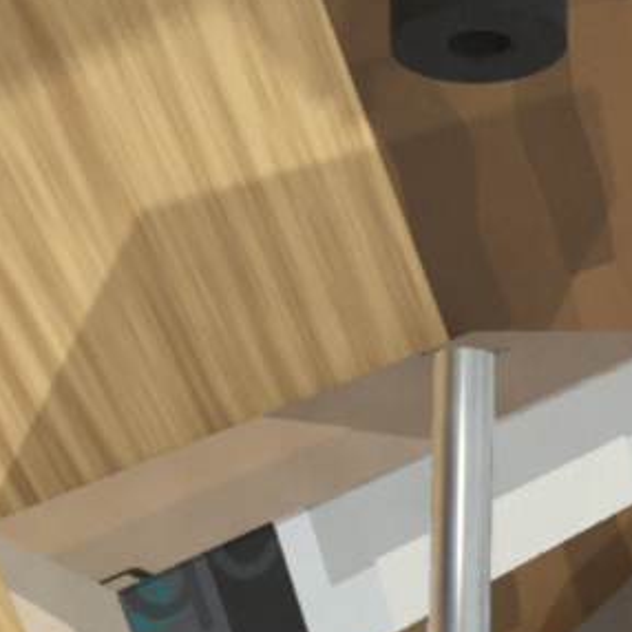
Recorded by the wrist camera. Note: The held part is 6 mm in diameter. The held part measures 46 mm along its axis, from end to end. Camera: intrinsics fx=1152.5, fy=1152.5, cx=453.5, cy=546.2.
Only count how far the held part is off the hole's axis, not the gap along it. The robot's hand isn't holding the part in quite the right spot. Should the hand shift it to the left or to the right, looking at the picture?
It should shift it to the right.
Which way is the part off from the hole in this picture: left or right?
left
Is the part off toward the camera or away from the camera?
away from the camera
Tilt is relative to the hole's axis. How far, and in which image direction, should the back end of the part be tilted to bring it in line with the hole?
2° to the right
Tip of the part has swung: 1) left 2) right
2
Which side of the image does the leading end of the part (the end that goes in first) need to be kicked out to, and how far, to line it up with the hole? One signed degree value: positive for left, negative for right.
2°
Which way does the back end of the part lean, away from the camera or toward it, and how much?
Toward the camera, 4 degrees.
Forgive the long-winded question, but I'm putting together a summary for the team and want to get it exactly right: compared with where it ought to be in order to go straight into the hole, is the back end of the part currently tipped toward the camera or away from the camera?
Toward
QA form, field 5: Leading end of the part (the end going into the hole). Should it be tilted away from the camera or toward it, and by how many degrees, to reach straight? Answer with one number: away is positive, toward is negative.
-4°
